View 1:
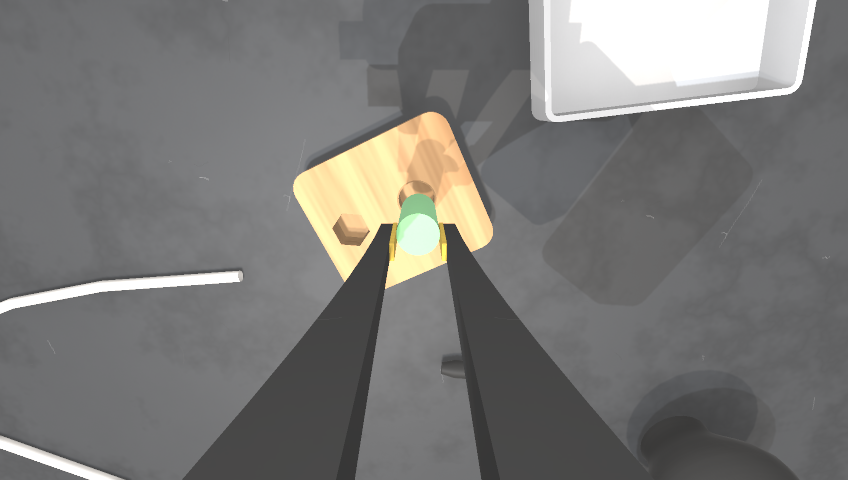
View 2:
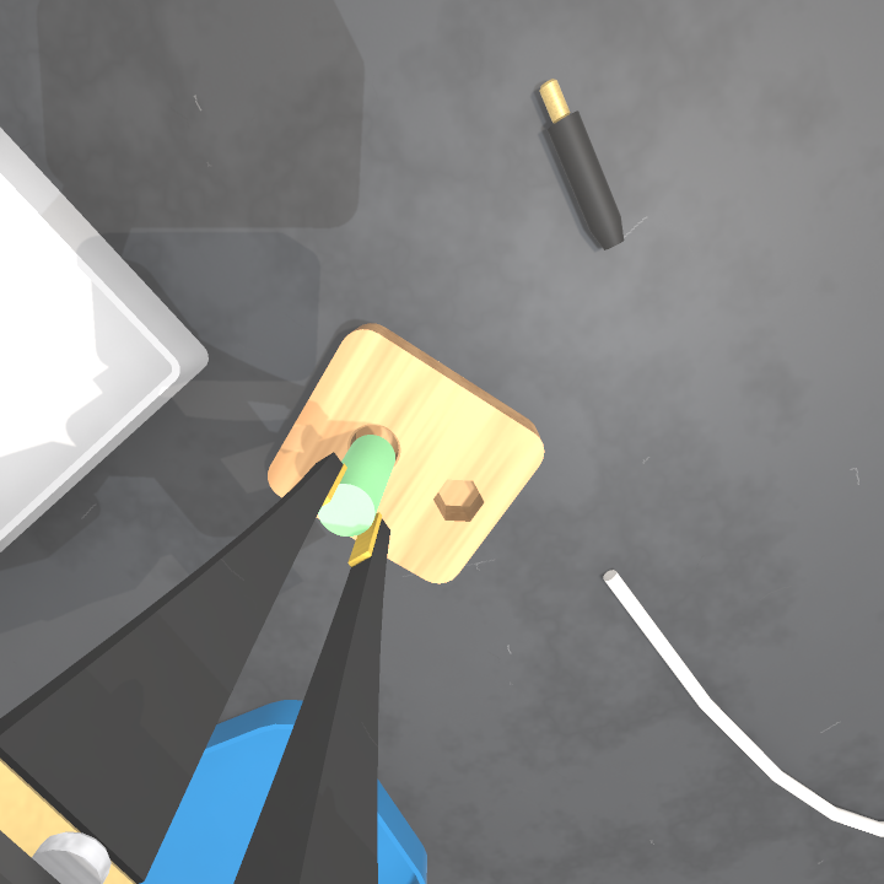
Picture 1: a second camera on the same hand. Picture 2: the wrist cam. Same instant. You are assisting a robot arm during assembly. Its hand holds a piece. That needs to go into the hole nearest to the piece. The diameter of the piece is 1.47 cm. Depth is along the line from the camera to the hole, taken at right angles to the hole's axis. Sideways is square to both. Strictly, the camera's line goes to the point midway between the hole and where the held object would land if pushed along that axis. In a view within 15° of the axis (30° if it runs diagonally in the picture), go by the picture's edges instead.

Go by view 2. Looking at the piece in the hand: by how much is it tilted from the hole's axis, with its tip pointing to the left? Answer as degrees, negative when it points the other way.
-1
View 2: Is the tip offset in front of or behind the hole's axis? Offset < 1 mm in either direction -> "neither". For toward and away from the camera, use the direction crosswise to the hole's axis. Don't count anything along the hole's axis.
In front
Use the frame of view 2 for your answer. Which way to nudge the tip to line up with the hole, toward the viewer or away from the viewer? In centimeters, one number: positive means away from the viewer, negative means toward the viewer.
0.2
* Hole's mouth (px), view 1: x=416, y=199
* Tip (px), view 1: x=418, y=210
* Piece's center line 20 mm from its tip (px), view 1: x=418, y=222
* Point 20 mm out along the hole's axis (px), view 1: x=416, y=210
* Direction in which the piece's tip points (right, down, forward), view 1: [0.01, -0.28, 0.96]
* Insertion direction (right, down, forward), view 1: [0.00, -0.32, 0.95]
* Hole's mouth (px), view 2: x=373, y=449
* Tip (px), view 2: x=372, y=456
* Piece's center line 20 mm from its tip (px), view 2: x=359, y=482
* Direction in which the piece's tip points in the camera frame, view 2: [0.06, -0.34, 0.94]
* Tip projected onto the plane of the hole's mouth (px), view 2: x=377, y=444
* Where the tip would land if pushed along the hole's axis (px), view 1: x=418, y=204
